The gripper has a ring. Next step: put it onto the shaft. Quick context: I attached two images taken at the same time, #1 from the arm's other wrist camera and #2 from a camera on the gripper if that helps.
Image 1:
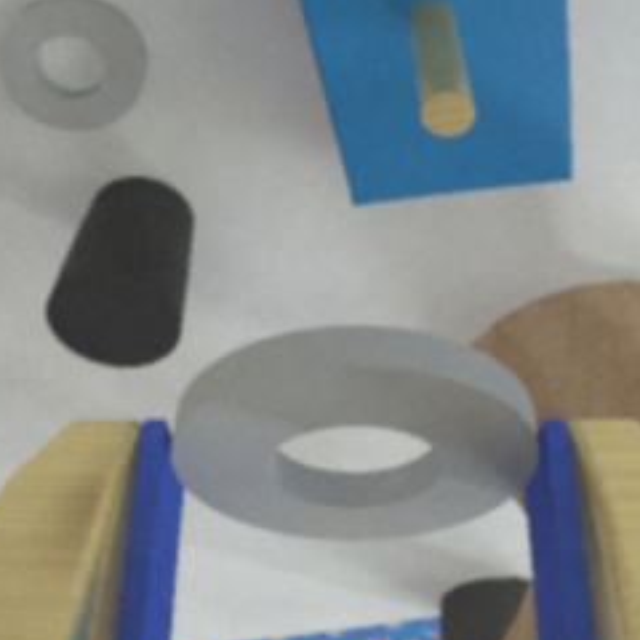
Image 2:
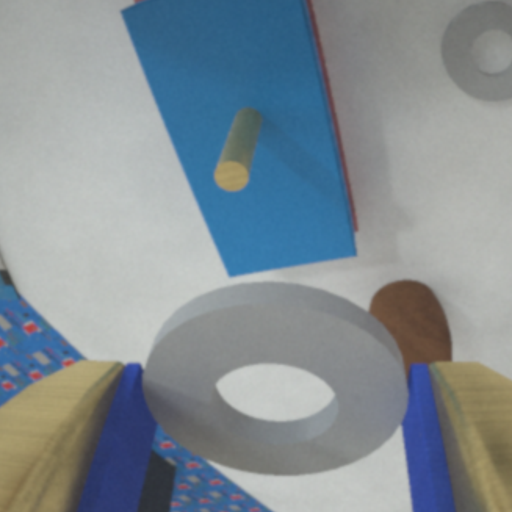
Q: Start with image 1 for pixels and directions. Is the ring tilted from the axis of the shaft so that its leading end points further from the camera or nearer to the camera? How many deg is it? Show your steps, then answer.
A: If it were straight, the ring would be seen about 54° from end-on
It's seen about 60° from end-on
Its back end leans 60 - 54 = 6° further from the camera, so its leading end points nearer to the camera
Answer: nearer, 6 deg
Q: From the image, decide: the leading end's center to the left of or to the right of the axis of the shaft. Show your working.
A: Leading end at (354, 432), shaft at (448, 114)
Gap along the axis ≈ 63.3 mm
Pushed straight on, it lands at (356, 112)
Its miss has a component of 91.5 px to the left
Scale that way ≈ 6.21 px/mm
Offset = 91.5 / 6.21 = 14.7 mm
Answer: left
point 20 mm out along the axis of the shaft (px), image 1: (459, 187)
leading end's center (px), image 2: (275, 384)
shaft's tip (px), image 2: (231, 176)
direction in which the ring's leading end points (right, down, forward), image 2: [0.00, -0.68, 0.73]
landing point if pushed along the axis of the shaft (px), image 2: (290, 174)
